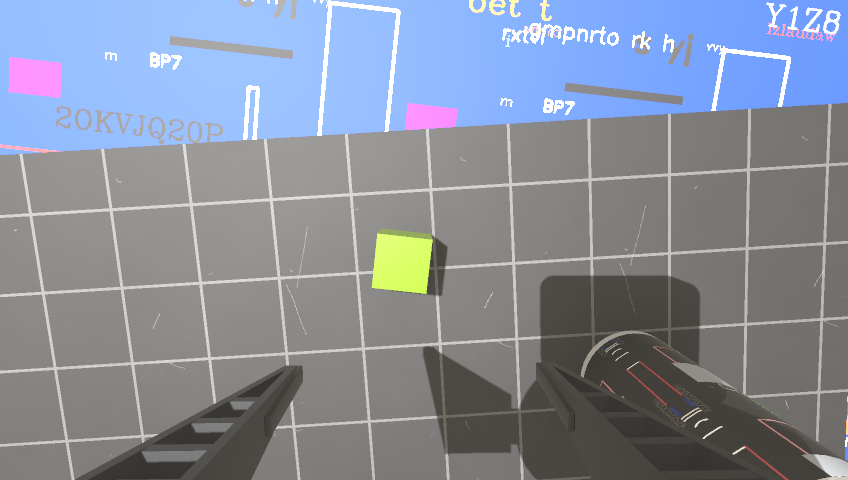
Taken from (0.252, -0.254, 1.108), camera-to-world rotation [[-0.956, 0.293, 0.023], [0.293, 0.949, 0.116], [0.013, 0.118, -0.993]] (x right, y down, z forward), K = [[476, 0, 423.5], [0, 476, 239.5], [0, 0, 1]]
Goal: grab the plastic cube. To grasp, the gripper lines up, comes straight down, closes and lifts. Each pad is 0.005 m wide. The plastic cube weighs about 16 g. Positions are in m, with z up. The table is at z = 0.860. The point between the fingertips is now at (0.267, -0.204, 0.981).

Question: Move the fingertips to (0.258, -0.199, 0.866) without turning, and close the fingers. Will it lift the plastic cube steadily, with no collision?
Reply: No

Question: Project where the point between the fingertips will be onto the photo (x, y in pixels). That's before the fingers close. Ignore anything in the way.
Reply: (438, 289)
